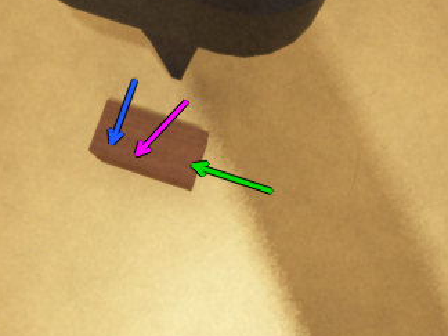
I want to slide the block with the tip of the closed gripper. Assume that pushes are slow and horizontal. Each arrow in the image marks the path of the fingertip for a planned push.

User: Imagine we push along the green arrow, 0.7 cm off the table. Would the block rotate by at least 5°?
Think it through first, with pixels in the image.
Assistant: The push goes from (270, 191) to (194, 165).
In the image, it goes mostly left.
The center of mass is at (151, 147). Projected to the push's height, it's at (153, 151).
The push's line passes through the center of mass.
Pushing left, through the center of mass, slides it with almost no turn.
Answer: No
